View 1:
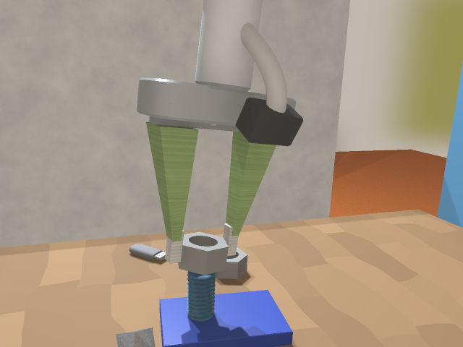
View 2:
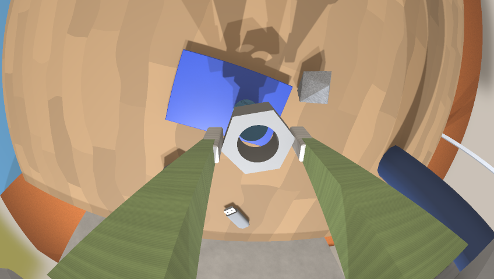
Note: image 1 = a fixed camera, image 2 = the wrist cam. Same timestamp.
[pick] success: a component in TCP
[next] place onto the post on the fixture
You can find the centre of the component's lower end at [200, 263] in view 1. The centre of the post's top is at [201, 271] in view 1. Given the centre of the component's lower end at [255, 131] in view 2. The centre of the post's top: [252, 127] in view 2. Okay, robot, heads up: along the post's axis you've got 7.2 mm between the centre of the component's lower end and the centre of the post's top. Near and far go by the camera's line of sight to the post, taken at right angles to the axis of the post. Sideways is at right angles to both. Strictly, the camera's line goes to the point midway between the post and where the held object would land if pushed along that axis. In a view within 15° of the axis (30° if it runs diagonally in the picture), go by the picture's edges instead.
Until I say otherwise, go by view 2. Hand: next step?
Swing the component's rear end 5.9° right and 2.6° farther from the camera, pivoting on its leading end. Shift the component 0.001 m left and 0.001 m closer to the camera. Then push it straight on.
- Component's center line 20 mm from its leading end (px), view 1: [203, 241]
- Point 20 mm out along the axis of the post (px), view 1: [201, 249]
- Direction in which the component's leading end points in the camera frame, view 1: [-0.13, 0.98, 0.17]
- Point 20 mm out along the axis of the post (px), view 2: [258, 138]
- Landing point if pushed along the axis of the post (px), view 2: [254, 127]
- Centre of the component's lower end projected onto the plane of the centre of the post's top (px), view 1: [200, 271]
